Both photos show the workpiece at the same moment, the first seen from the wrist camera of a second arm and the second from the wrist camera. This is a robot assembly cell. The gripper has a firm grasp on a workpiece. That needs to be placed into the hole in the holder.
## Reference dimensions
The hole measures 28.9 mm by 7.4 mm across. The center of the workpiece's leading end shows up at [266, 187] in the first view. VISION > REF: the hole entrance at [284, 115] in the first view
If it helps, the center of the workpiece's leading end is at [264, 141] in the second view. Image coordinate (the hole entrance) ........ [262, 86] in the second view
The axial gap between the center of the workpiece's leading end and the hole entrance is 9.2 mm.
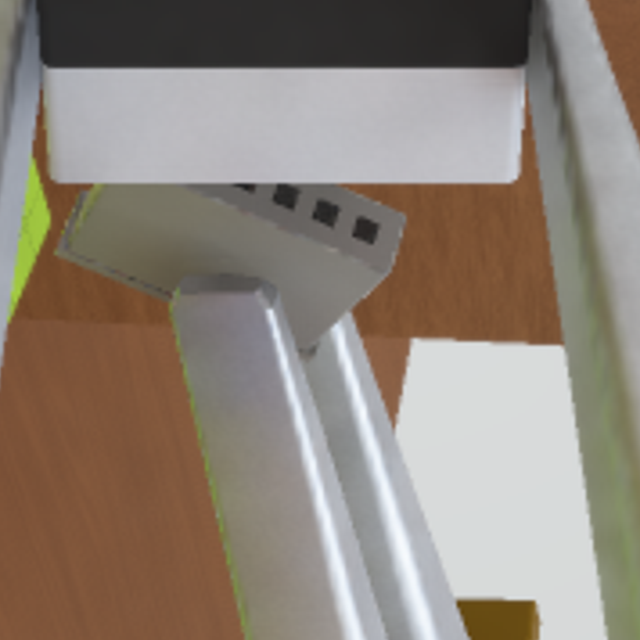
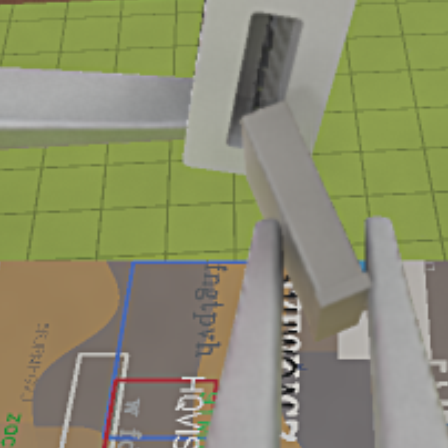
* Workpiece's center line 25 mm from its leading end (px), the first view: [200, 270]
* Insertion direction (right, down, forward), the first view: [0.00, -0.87, -0.49]
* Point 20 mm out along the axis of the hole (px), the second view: [253, 190]
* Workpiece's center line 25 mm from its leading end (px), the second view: [332, 297]
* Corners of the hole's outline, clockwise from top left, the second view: [251, 10], [304, 19], [271, 152], [225, 146]
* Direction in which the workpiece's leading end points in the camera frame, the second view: [-0.39, -0.89, 0.22]
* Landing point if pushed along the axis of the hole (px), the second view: [267, 95]
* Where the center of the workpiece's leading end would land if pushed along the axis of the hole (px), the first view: [265, 108]

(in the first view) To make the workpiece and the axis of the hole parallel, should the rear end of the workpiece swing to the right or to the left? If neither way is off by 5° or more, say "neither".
Right

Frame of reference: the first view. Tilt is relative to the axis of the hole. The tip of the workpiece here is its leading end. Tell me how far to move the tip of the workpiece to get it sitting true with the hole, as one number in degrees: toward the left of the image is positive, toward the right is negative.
17°

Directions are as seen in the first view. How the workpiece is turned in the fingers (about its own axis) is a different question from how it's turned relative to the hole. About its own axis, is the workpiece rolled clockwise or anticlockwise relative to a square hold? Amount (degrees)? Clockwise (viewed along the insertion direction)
Clockwise, 3°

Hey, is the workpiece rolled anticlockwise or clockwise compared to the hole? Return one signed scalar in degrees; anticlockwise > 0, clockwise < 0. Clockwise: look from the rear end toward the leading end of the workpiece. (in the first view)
14

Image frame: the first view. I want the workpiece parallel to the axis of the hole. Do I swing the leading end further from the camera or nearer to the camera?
Further

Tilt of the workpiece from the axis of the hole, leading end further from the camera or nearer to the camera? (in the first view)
Nearer

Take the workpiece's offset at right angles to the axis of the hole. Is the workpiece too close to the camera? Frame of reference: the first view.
No.

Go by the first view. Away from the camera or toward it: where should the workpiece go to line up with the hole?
Toward it

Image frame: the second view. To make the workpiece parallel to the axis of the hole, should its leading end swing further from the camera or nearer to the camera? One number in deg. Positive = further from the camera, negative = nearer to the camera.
22
